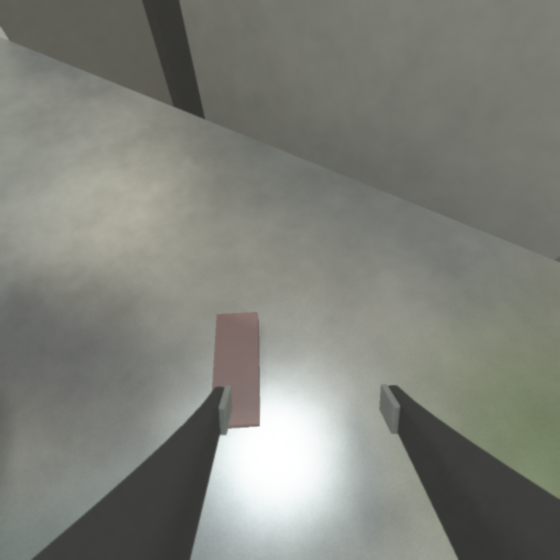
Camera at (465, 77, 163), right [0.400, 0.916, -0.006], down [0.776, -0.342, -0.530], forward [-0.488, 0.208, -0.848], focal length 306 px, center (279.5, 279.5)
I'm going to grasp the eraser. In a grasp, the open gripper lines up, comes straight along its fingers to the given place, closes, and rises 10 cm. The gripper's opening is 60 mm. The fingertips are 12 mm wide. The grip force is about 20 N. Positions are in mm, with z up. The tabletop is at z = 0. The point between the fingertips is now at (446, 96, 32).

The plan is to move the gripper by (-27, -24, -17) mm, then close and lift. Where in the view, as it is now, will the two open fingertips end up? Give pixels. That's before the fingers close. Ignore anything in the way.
(171, 371) and (296, 370)

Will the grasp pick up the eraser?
Yes

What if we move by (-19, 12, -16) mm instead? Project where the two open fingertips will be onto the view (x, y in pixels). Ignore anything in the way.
(247, 356) and (370, 355)

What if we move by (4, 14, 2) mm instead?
(268, 391) and (416, 390)
